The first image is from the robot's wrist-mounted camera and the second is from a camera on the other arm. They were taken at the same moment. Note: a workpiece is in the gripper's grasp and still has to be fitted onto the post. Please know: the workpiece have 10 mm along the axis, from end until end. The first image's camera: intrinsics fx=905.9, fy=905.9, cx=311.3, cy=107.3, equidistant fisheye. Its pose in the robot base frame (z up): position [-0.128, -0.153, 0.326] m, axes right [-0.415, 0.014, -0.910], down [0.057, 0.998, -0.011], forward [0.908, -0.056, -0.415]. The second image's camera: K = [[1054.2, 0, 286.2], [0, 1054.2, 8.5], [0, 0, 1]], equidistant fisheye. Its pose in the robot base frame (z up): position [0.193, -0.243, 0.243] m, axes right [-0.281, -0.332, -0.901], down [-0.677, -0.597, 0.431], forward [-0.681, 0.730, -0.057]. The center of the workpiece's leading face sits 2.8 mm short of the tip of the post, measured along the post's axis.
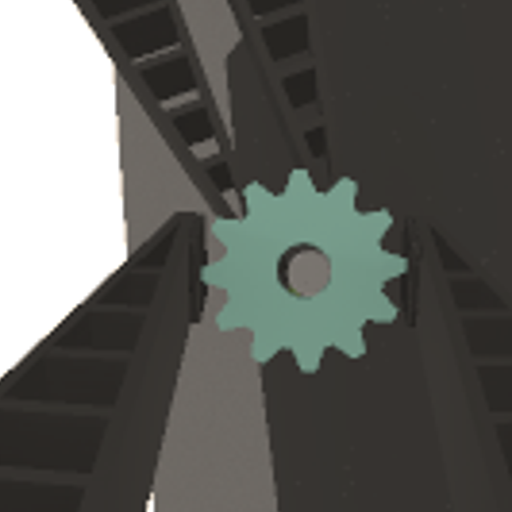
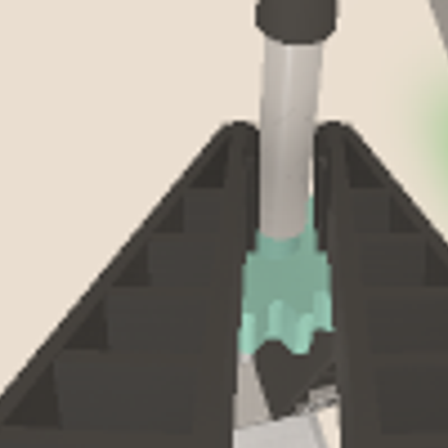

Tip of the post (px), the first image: (310, 273)
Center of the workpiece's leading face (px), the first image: (304, 270)
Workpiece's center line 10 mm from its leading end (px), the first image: (304, 270)
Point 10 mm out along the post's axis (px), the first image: (311, 273)
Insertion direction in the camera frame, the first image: [-0.01, 0.18, 0.98]
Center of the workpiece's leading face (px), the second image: (272, 239)
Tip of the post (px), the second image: (279, 224)
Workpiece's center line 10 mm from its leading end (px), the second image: (269, 278)
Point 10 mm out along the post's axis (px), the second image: (275, 264)
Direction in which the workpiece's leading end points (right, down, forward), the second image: [0.07, -0.86, -0.50]
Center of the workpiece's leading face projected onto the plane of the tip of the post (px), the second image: (273, 228)
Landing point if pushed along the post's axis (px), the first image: (304, 270)
